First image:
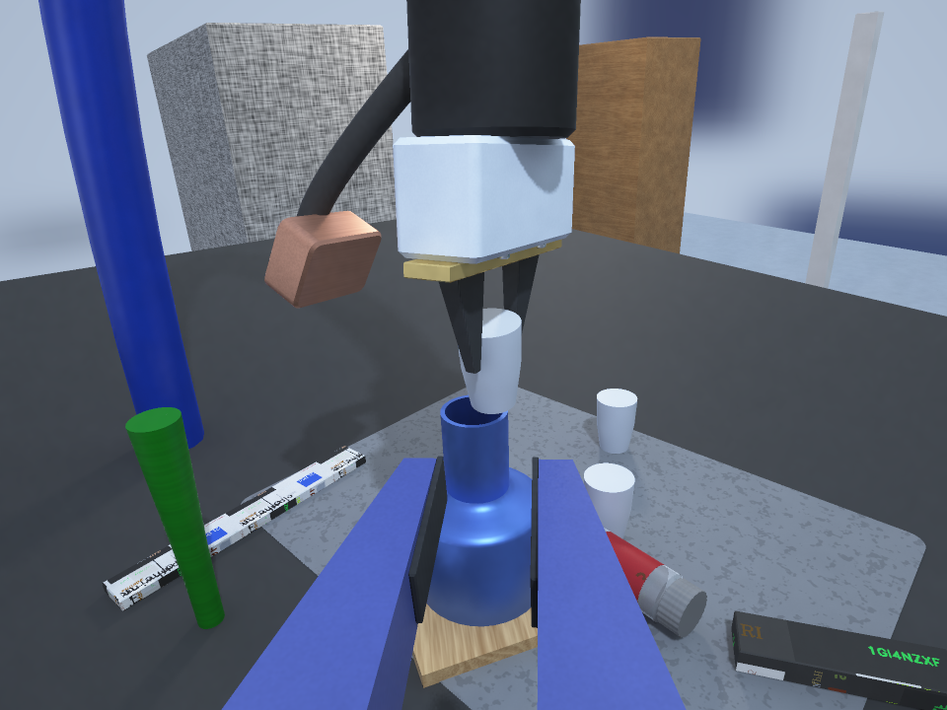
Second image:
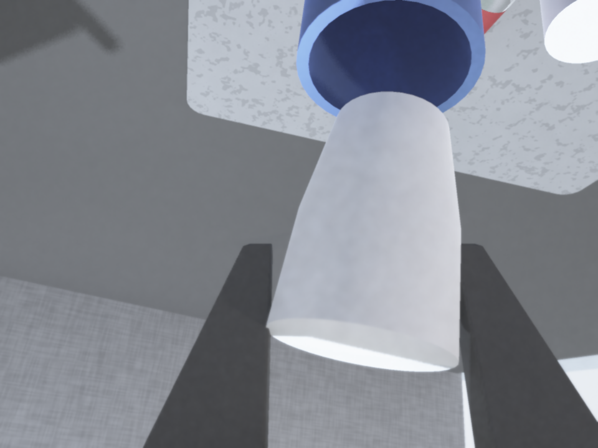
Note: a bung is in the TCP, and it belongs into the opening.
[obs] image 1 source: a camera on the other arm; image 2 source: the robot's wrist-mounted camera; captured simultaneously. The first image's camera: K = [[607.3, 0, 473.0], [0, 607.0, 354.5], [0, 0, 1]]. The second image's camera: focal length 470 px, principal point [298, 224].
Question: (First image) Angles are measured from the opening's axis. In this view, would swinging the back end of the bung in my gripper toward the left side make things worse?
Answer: Yes
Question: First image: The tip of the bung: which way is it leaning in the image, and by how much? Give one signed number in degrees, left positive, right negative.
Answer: -2°
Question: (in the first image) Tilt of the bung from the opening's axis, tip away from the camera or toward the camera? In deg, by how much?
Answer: 6 degrees away
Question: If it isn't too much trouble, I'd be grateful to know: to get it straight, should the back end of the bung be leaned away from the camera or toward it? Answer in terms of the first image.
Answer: Away
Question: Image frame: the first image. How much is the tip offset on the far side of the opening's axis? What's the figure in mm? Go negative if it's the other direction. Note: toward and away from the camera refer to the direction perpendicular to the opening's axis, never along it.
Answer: -2.9
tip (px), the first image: [493, 401]
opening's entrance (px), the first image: [474, 410]
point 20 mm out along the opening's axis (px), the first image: [472, 372]
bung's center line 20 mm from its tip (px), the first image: [490, 364]
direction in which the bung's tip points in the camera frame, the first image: [0.07, 0.87, 0.49]
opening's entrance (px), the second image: [387, 69]
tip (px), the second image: [390, 130]
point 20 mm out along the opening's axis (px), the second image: [385, 161]
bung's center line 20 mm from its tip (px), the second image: [377, 222]
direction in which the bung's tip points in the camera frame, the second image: [0.20, -0.89, 0.41]
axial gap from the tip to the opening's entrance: 6.1 mm
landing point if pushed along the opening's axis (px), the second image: [391, 105]
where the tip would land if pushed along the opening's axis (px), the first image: [493, 412]
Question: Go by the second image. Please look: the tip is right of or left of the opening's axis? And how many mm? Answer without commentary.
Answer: 0.9 mm right
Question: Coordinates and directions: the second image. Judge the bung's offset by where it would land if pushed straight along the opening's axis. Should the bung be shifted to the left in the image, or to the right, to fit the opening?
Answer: It should be shifted to the left.
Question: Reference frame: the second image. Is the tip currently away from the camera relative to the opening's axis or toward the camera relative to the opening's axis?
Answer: away
